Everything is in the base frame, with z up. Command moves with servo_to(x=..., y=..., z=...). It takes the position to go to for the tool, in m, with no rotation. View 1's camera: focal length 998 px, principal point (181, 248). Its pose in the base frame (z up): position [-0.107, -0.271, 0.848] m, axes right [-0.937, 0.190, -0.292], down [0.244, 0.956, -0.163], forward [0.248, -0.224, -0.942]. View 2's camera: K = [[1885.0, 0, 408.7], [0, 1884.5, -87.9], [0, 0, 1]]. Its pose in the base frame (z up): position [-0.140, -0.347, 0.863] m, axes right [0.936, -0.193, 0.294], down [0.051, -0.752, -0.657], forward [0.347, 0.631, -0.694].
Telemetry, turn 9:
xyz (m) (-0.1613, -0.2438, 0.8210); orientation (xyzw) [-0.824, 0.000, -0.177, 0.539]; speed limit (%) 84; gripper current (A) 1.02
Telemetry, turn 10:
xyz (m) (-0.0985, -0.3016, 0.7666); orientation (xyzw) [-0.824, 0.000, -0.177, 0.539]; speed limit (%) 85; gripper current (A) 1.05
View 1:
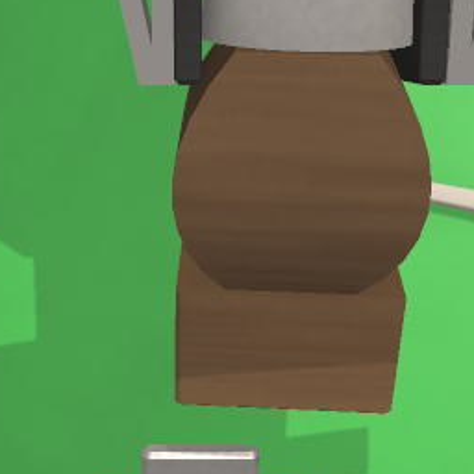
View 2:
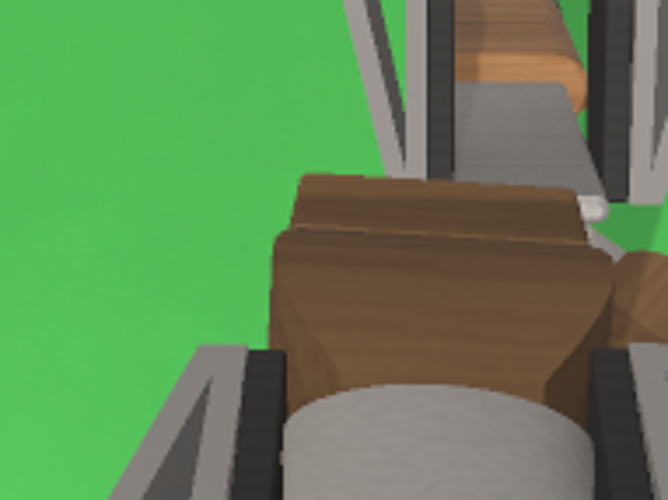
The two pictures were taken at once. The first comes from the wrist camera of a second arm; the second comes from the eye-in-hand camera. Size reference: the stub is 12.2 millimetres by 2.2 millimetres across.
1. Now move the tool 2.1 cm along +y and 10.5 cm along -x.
servo_to(x=-0.2035, y=-0.2806, z=0.7666)
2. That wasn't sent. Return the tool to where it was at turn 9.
servo_to(x=-0.1613, y=-0.2438, z=0.8210)
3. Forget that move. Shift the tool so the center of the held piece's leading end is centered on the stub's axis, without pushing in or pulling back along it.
servo_to(x=-0.0911, y=-0.3031, z=0.7689)
